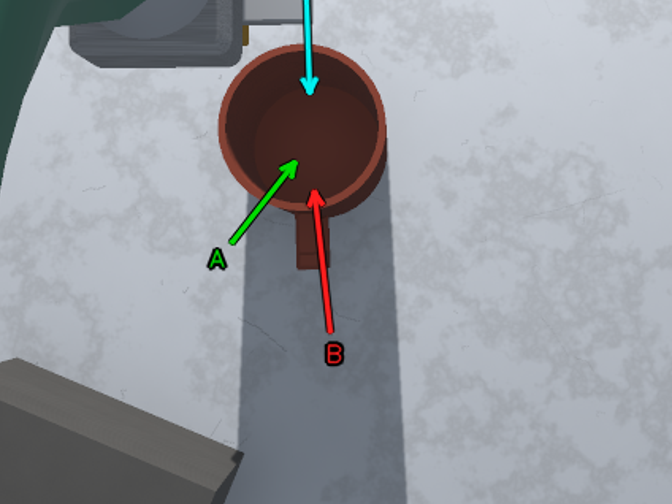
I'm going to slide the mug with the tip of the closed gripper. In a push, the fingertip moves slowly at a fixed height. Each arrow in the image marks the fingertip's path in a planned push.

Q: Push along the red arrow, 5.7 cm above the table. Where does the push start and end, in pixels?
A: From [330, 331] to [314, 192]

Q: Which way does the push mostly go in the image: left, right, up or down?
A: up

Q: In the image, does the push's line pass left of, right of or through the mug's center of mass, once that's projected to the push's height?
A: Through it

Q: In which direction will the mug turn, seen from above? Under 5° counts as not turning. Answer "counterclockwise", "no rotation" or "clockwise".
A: no rotation
